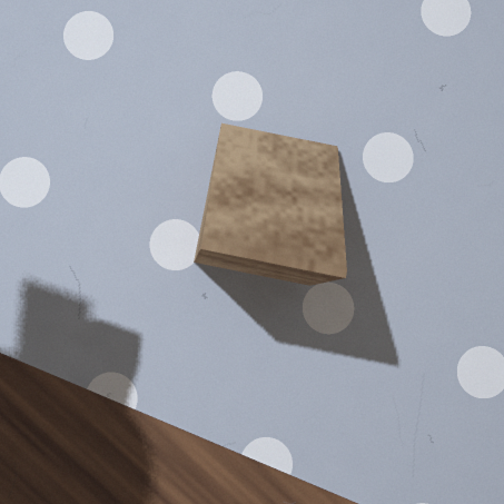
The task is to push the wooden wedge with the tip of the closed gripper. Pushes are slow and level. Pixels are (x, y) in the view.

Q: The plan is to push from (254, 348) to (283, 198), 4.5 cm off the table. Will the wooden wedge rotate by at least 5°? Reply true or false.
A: false
